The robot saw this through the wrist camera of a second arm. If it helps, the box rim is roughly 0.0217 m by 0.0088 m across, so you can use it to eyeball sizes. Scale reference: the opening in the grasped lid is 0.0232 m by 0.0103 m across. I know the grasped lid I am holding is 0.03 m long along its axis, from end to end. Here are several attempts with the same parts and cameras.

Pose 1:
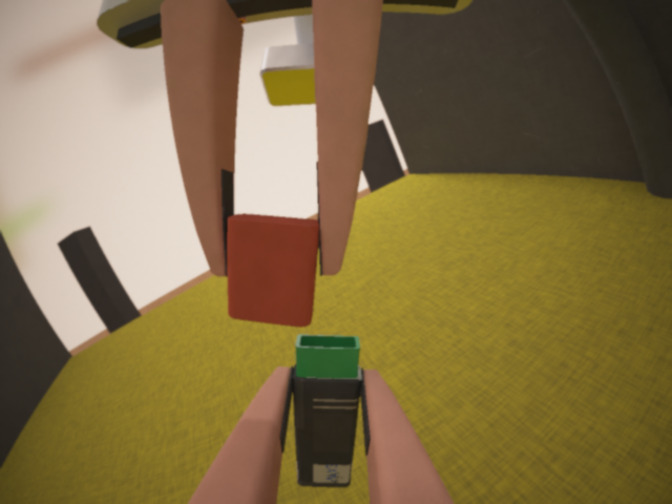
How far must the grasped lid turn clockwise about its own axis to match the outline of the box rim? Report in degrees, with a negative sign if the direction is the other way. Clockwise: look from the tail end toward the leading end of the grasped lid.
-2
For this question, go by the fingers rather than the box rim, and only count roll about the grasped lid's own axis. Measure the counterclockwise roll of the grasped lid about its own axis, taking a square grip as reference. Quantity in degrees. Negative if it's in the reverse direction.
2
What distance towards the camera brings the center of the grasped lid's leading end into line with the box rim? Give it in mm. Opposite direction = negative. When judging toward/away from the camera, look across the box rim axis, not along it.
-3
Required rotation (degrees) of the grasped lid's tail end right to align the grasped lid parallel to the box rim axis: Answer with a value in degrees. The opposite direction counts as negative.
-4
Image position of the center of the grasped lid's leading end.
(271, 314)
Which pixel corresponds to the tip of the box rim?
(327, 341)
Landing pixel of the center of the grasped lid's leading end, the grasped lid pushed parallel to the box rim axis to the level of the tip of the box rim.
(272, 345)

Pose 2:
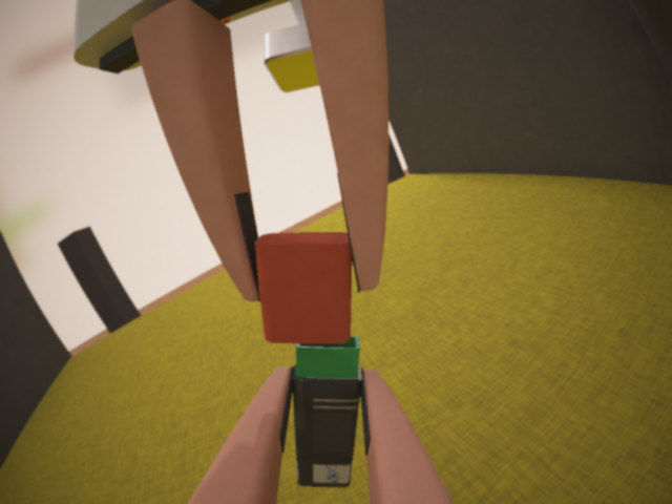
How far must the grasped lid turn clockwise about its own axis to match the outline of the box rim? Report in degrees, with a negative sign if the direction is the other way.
1
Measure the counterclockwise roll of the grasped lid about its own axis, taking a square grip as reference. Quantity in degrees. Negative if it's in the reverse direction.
11
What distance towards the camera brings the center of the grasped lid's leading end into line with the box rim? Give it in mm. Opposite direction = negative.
-7
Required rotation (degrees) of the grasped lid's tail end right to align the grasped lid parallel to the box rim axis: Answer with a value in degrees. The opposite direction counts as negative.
2
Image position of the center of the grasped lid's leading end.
(307, 332)
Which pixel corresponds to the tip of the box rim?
(327, 341)
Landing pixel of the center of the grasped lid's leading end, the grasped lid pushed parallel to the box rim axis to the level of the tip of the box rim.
(307, 352)

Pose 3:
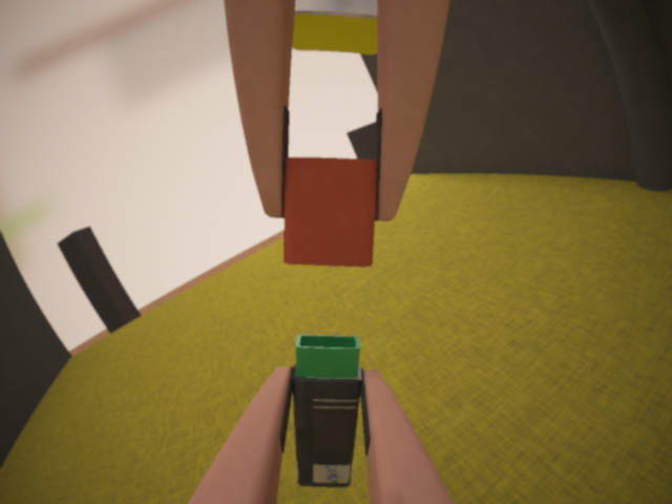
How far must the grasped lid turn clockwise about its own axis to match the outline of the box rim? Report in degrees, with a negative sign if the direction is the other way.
0
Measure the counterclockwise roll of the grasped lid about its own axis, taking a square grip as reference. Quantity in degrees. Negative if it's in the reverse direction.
0
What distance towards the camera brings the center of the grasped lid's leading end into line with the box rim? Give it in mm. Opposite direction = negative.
-2
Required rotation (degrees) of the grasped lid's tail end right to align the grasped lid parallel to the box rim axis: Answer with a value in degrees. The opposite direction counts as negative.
0
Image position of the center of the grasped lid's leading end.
(328, 261)
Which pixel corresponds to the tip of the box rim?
(327, 341)
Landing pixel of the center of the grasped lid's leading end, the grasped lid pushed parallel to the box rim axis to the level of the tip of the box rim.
(325, 344)

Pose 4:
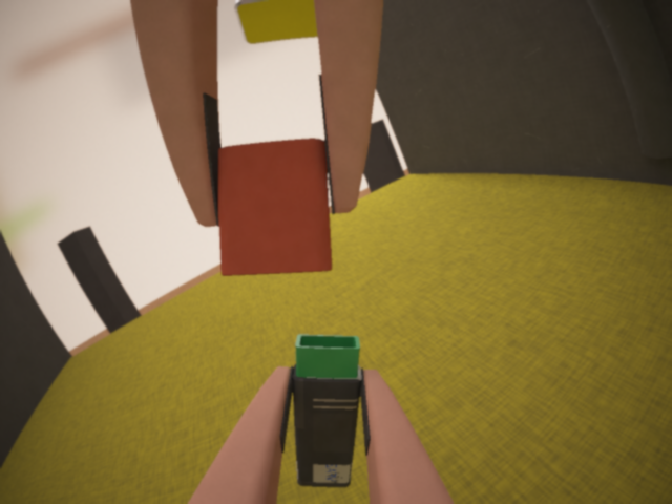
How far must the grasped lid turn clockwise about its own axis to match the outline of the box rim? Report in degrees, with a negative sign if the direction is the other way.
0
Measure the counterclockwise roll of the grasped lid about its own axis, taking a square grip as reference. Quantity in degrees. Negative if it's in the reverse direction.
1
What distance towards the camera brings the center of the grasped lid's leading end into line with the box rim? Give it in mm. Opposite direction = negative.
-22
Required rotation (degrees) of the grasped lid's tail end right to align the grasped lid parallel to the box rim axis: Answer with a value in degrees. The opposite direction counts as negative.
4
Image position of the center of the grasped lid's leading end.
(277, 272)
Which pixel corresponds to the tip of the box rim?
(327, 341)
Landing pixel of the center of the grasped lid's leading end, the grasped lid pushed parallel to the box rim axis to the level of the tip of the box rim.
(282, 380)

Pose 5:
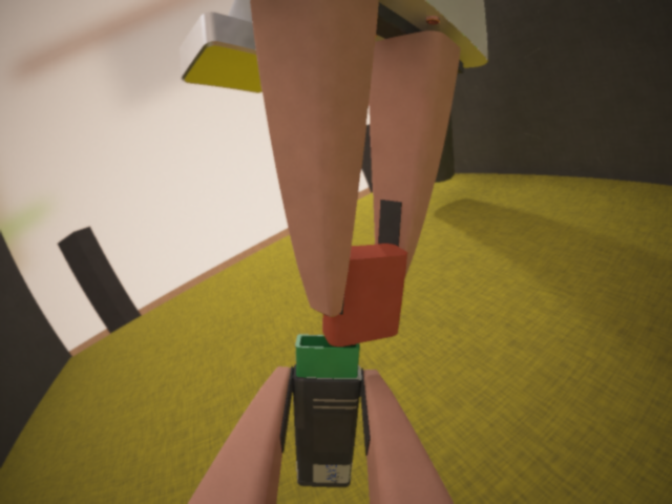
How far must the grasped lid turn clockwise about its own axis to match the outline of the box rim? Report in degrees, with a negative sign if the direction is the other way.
19
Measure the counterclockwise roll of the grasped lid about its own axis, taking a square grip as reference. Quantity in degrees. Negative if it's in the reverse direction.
-26
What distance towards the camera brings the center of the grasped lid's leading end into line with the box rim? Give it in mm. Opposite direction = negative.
6
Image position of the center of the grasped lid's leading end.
(360, 332)
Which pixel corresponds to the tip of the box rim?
(327, 341)
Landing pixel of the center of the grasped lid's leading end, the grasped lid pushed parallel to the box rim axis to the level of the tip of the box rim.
(360, 334)
